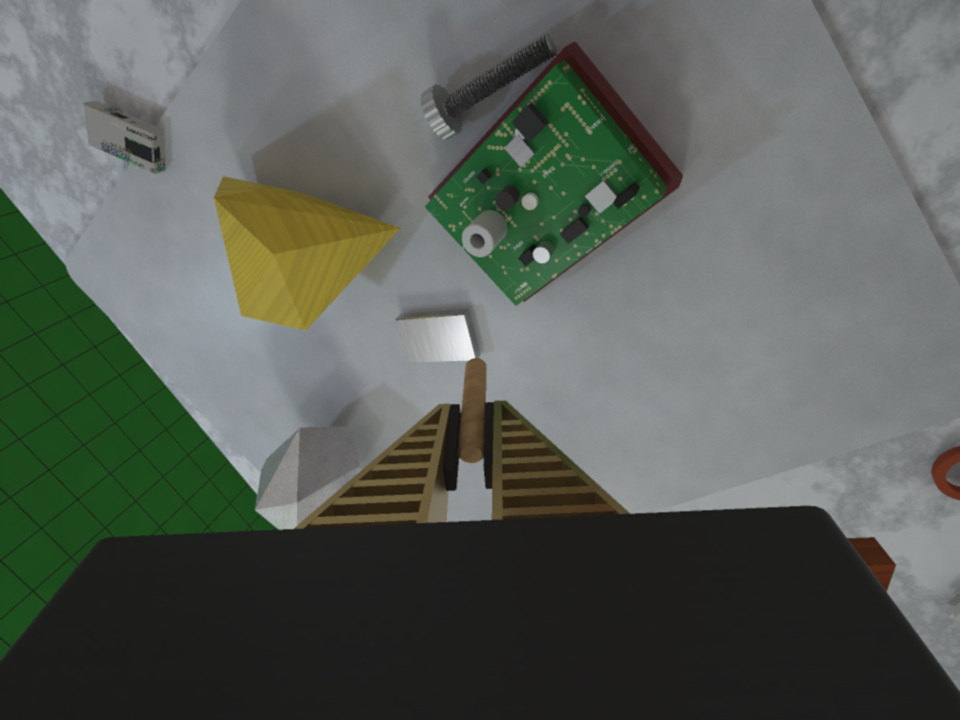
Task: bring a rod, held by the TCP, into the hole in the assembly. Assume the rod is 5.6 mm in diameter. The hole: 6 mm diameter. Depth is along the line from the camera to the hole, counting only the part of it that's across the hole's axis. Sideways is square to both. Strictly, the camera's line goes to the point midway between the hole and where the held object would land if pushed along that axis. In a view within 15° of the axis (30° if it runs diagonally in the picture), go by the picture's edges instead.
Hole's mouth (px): (477, 241)
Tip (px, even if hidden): (476, 366)
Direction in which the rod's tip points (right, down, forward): [0.02, -0.46, 0.89]
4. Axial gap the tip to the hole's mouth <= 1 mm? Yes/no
No
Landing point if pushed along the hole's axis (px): (555, 251)
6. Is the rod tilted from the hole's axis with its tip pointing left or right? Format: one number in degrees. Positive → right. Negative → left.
-12
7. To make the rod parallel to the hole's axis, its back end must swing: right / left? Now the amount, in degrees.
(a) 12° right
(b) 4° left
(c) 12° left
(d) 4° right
c
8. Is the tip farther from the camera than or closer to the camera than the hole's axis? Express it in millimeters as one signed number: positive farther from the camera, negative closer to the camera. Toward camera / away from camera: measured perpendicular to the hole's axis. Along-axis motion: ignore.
-18.4
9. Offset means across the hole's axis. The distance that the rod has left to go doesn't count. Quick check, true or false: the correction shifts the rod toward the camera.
False
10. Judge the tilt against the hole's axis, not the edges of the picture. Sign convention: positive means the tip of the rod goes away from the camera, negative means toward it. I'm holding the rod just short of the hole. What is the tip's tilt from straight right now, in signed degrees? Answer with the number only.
20
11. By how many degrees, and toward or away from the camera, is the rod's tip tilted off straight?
20 degrees, away from the camera.
